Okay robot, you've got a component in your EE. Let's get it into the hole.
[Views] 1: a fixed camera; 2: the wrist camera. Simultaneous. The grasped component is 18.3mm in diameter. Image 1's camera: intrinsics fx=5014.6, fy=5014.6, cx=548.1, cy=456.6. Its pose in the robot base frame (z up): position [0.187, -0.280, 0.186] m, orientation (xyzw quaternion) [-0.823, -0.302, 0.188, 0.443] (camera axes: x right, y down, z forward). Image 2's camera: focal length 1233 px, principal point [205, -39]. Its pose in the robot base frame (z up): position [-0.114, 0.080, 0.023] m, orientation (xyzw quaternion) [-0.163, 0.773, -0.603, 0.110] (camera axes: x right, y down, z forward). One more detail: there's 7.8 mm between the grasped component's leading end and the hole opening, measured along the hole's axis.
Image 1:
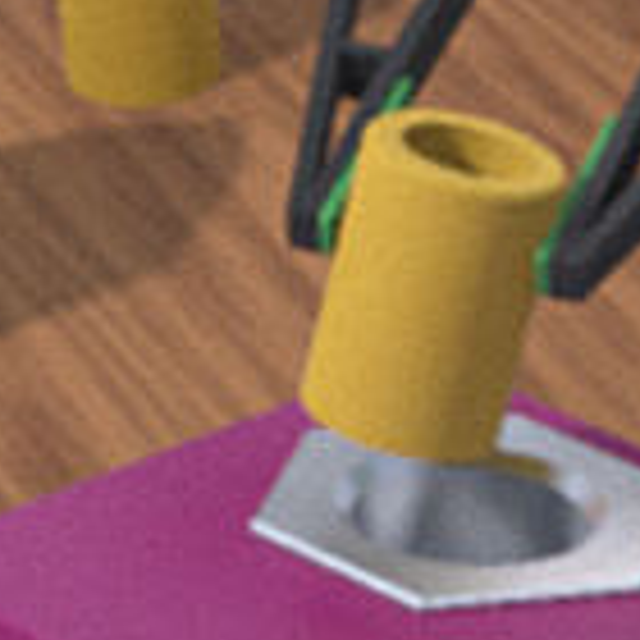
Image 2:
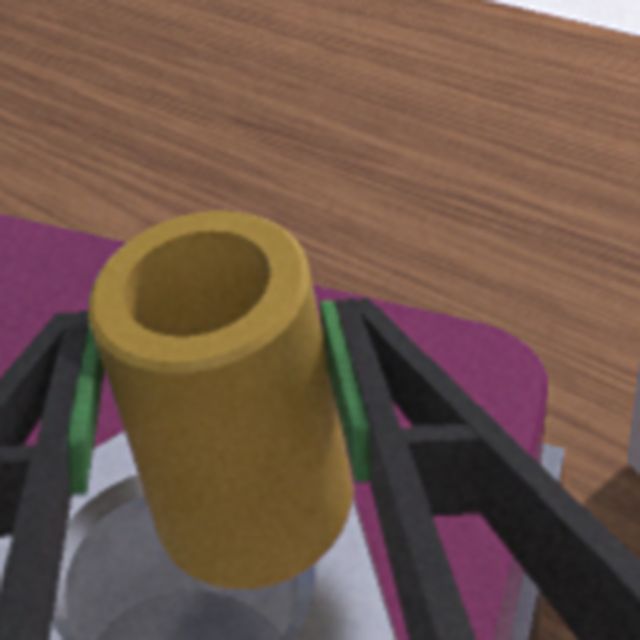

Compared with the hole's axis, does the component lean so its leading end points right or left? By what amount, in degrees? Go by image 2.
8.9° right

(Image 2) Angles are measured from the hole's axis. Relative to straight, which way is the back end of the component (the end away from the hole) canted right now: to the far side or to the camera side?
Camera side

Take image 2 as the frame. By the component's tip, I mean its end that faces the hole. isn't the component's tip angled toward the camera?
no

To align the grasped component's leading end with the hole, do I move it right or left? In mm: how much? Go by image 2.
7 mm left

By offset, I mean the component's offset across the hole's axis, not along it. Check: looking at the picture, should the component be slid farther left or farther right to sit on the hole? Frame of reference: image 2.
Farther left

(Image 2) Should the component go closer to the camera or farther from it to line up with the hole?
Closer

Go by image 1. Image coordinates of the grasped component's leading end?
[400, 414]

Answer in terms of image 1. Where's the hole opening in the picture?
[470, 504]

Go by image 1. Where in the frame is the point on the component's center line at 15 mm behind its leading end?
[439, 263]

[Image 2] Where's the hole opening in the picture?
[180, 569]

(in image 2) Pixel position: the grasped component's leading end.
[252, 496]

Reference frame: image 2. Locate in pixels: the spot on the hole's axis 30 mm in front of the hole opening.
[163, 307]

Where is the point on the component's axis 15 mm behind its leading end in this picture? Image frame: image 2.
[221, 378]

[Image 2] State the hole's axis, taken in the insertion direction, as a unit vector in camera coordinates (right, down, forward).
[0.04, 0.92, 0.40]

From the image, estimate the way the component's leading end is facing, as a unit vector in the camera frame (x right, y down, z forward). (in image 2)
[0.19, 0.87, 0.46]

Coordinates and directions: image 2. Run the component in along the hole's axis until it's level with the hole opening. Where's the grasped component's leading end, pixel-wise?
[254, 558]

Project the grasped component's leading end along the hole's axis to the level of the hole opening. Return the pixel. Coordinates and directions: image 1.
[395, 492]
